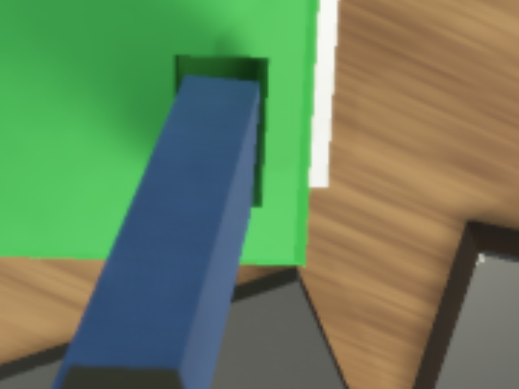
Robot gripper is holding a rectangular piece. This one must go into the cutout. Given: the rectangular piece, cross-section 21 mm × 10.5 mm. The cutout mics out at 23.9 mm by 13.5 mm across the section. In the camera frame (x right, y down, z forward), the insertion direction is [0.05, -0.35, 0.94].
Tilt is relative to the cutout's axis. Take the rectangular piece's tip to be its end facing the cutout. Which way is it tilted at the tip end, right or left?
right

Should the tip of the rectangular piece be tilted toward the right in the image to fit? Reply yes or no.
no
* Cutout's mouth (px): [219, 132]
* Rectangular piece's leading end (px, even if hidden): [219, 143]
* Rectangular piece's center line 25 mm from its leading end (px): [193, 224]
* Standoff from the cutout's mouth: 3.8 mm
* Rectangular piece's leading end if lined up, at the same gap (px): [219, 143]
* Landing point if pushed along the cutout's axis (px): [219, 132]
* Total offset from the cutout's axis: 0.1 mm
